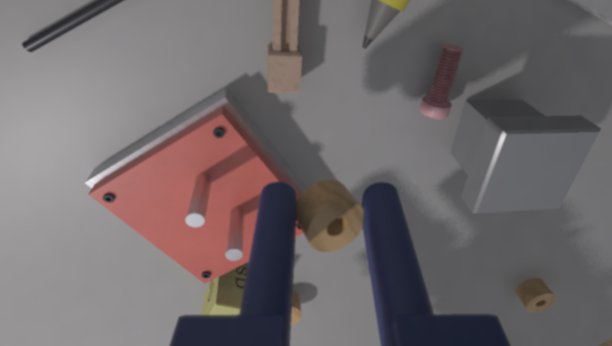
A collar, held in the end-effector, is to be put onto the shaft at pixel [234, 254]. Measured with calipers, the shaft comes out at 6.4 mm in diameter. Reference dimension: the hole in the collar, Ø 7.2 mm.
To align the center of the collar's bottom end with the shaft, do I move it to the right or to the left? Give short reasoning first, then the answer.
Leading end at x=321, y=204, shaft at x=234, y=254
Gap along the axis ≈ 5.6 mm
Pushed straight on, it lands at x=319, y=193
Its miss has a component of 88.2 px to the right
Scale that way ≈ 2.73 px/mm
Offset = 88.2 / 2.73 = 32.3 mm
So: Left
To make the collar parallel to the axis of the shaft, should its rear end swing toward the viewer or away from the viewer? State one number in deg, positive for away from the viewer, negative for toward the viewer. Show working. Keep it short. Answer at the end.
Leading end at x=321, y=204
10 mm back along its center line: x=334, y=222
If it were straight, that would be at x=326, y=225
The difference has a component of 1.2 px toward the viewer
At about 2.28 px/mm, that's 1.2 / 2.28 = 0.5 mm
Its rear end leans asin(0.5 / 10) = 3° that way, so its leading end points away from the viewer
So: 3
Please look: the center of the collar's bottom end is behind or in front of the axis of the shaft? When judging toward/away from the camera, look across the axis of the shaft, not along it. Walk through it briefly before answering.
Leading end at x=321, y=204, shaft at x=234, y=254
Gap along the axis ≈ 5.6 mm
Pushed straight on, it lands at x=319, y=193
Its miss has a component of 54.9 px toward the viewer
Scale that way ≈ 1.97 px/mm
Offset = 54.9 / 1.97 = 27.9 mm
So: In front
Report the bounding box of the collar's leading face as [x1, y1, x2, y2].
[294, 179, 348, 227]
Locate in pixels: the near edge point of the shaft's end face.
x=233, y=249
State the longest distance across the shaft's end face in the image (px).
17 px
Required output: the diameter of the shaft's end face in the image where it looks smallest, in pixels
11 px
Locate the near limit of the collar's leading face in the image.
x=322, y=180
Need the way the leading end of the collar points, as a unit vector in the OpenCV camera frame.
[-0.38, -0.45, 0.81]
